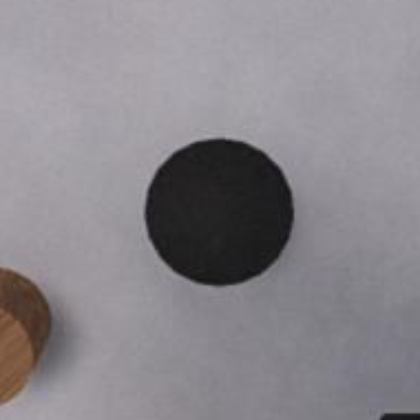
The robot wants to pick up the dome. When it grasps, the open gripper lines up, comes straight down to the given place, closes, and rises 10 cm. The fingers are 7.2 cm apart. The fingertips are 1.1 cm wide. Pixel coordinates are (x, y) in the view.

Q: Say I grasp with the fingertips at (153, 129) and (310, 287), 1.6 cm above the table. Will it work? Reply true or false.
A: false
